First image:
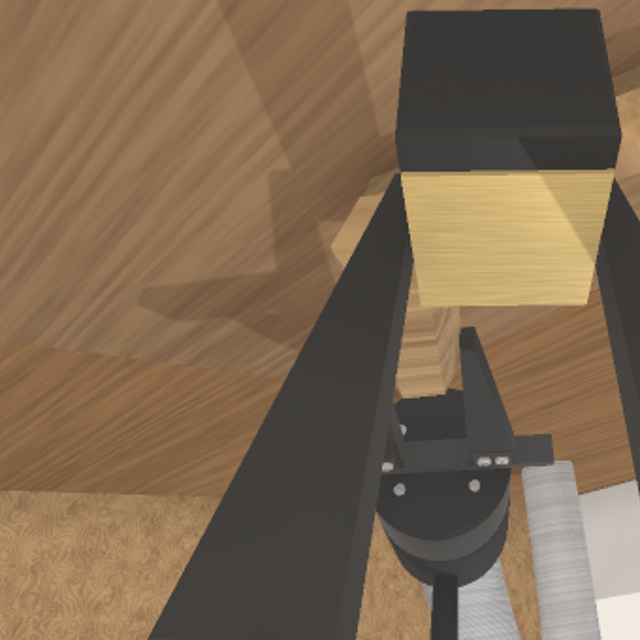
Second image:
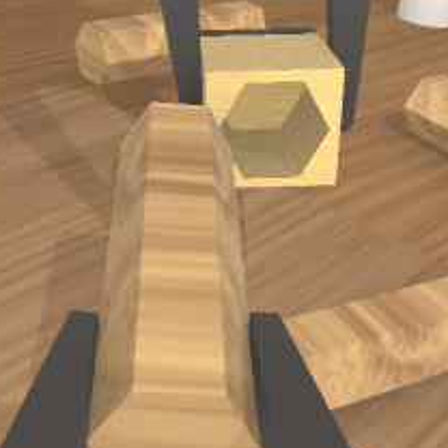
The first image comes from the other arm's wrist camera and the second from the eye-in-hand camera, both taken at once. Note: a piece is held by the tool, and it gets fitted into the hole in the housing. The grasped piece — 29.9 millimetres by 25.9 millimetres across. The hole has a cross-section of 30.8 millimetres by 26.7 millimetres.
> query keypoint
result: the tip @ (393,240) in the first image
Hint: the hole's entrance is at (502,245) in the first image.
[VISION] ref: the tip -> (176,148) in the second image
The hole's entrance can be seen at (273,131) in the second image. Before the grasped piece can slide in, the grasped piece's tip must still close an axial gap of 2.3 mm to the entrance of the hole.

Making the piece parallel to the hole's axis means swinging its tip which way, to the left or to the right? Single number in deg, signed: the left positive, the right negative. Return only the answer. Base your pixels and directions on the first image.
0
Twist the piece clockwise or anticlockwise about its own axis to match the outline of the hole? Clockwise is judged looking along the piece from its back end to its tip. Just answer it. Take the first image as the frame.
Anticlockwise
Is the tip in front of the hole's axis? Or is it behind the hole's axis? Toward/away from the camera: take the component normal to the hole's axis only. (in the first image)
Behind
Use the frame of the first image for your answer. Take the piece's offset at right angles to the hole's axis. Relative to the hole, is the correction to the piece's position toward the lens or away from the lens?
Toward the lens
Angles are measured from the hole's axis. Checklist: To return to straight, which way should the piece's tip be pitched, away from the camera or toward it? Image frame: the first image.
The tip should be pitched 10° away from the camera.
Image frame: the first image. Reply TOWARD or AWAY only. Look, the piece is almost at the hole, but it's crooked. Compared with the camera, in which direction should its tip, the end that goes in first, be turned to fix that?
AWAY
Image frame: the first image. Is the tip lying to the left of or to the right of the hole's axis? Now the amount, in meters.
Left, 0.0256 m
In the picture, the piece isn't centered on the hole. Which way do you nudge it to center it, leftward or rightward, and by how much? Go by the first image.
Rightward, 25.6 mm
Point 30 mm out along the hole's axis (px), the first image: (500,308)
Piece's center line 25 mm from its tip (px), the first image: (402,279)
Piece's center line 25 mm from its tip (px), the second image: (176,197)
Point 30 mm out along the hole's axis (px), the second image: (287,170)
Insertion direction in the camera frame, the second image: [-0.01, -0.50, 0.87]
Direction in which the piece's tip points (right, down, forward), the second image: [0.00, -0.64, 0.77]
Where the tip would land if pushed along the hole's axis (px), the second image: (176,145)
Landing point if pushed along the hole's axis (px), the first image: (392,235)
